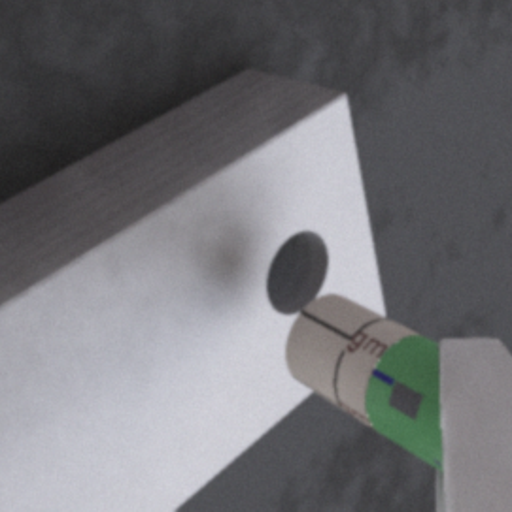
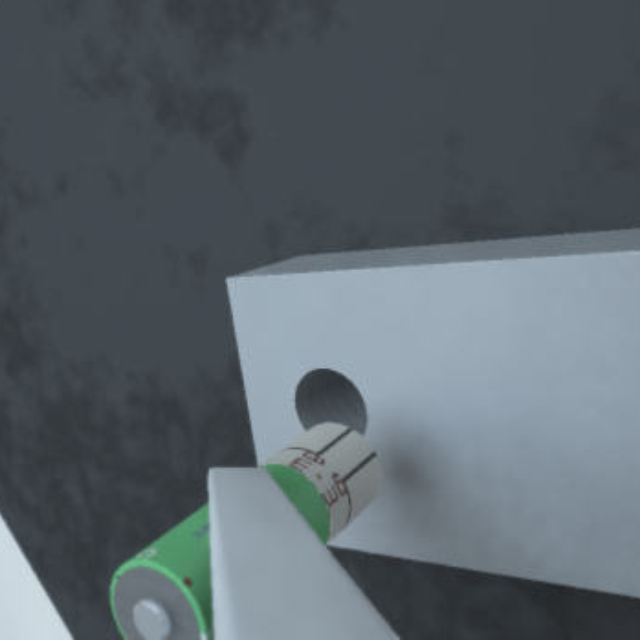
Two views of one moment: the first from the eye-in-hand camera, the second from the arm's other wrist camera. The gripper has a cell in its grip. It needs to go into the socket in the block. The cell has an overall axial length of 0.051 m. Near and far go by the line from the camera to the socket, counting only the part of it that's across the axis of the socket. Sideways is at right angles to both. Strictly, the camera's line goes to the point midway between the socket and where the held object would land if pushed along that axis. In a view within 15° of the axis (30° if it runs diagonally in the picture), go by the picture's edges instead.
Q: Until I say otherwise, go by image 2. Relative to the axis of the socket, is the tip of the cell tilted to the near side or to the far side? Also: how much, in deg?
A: Far side, 3°
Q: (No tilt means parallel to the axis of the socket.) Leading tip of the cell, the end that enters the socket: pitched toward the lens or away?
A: Away
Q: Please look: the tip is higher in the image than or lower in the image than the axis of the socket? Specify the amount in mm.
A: Lower, 8.7 mm
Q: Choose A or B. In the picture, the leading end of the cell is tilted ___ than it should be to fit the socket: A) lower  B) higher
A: B
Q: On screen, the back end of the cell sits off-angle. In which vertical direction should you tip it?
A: Up
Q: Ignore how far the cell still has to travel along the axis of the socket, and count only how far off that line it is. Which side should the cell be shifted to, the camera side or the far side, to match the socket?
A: The far side, 10.4 mm.
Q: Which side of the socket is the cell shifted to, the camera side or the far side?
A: The camera side, 10.4 mm.
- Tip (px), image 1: (320, 338)
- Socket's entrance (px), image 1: (298, 272)
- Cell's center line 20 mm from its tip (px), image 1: (413, 390)
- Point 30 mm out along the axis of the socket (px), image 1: (434, 332)
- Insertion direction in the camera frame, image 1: [-0.71, -0.16, 0.69]
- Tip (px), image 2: (340, 465)
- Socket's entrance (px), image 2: (330, 409)
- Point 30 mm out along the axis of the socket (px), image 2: (228, 461)
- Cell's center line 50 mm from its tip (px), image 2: (155, 618)
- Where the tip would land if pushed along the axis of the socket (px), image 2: (399, 430)
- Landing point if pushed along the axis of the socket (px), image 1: (239, 298)
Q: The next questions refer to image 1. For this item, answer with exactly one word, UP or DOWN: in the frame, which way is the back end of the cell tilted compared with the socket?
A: DOWN
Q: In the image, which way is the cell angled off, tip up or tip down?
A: Tip up
